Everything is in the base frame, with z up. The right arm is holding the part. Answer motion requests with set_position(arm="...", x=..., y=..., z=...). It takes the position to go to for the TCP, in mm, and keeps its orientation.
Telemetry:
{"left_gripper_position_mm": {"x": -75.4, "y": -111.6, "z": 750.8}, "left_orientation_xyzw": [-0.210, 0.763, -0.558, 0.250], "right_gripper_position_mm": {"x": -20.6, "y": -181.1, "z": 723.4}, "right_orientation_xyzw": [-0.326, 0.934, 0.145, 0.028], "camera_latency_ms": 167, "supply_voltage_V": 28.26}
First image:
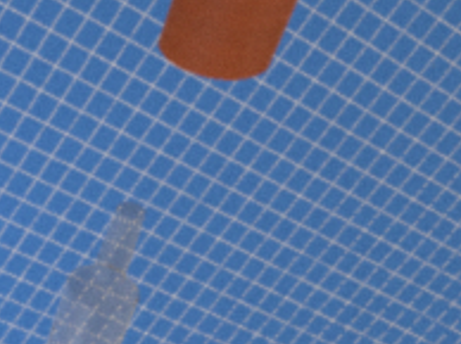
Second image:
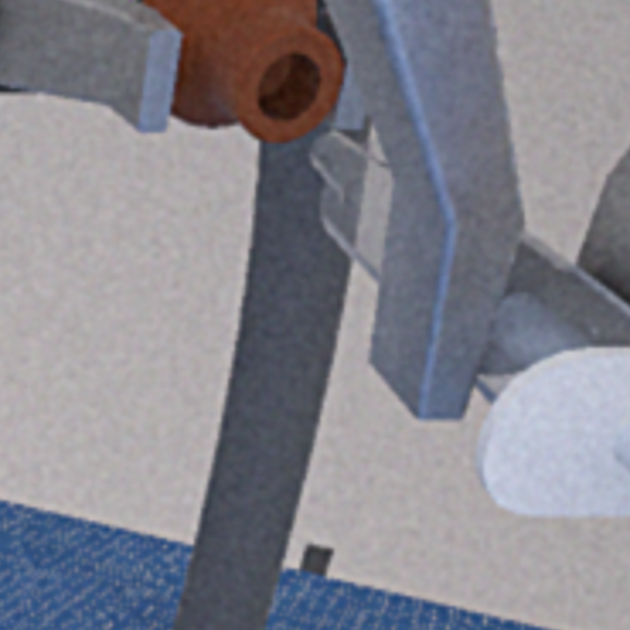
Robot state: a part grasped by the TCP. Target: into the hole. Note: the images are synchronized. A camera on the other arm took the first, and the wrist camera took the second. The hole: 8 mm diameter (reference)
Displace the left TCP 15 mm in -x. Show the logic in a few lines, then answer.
Now at {"x": -75.4, "y": -111.6, "z": 750.8}
Move by {"x": -15.0, "y": 0.0, "z": 0.0}
x: -75.4 - 15.0 = -90.4
y: -111.6 + 0.0 = -111.6
z: 750.8 + 0.0 = 750.8
Answer: set_position(arm="left", x=-90.4, y=-111.6, z=750.8)
